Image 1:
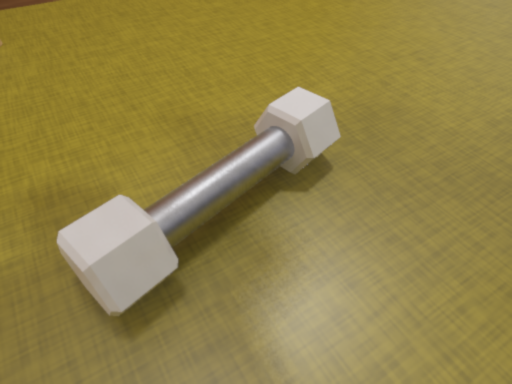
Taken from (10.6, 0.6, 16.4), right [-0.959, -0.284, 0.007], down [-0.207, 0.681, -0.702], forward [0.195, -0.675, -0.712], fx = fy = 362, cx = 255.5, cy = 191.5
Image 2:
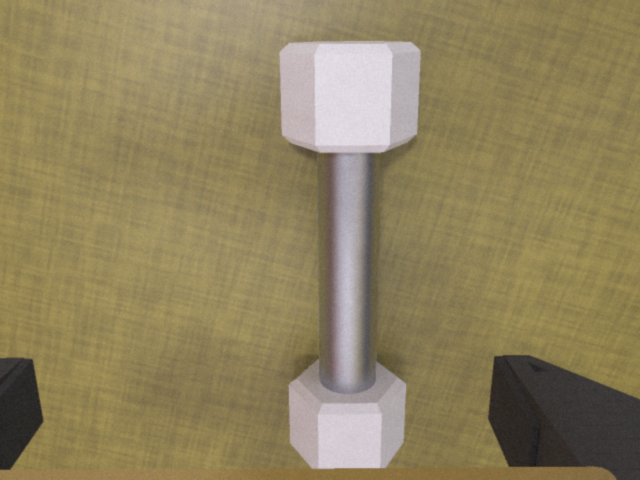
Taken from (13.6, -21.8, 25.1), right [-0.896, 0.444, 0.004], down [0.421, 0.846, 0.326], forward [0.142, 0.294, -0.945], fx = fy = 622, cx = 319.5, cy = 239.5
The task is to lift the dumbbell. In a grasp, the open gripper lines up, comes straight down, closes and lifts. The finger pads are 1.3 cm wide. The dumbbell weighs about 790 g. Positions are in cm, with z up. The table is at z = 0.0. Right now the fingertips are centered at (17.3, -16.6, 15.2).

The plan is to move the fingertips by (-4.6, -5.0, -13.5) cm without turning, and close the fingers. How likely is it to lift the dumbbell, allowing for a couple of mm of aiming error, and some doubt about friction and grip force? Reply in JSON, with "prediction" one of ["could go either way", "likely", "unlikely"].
{"prediction": "unlikely"}

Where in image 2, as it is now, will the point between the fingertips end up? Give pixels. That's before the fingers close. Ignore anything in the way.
(342, 19)

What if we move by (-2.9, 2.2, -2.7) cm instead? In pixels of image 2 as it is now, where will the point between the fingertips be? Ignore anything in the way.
(432, 346)

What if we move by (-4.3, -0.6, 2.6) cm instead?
(518, 335)

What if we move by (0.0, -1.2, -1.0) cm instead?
(239, 311)

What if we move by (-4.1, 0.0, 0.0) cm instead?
(470, 298)

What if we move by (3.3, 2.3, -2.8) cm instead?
(197, 450)

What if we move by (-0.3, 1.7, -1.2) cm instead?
(321, 413)

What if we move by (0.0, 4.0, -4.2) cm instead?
(347, 418)

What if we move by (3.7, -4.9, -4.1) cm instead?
(37, 190)
